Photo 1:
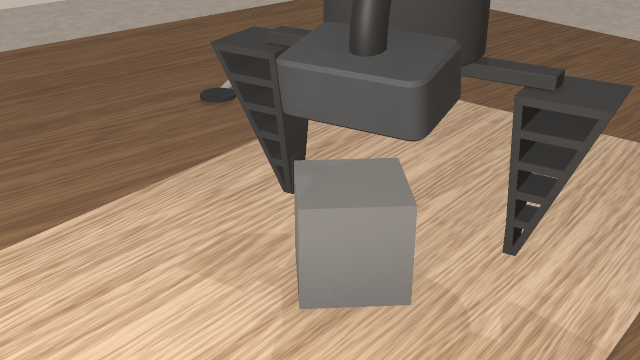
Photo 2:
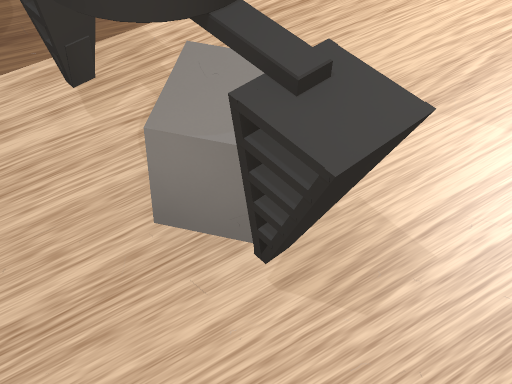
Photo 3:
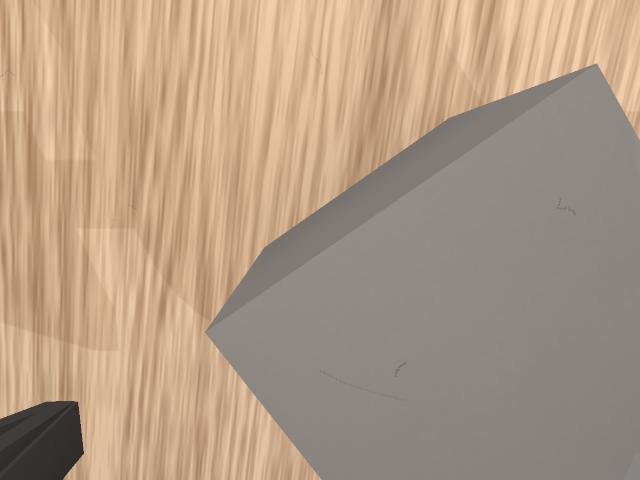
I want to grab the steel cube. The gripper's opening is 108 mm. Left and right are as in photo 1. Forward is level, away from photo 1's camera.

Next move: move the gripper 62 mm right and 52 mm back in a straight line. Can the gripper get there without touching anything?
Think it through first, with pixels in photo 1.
Path of the gripper's tip: (395, 216) to (557, 277)
Height above the table: 24 mm to 24 mm
After 16 mm, a finger hits the steel cube at (312, 160).
Answer: No
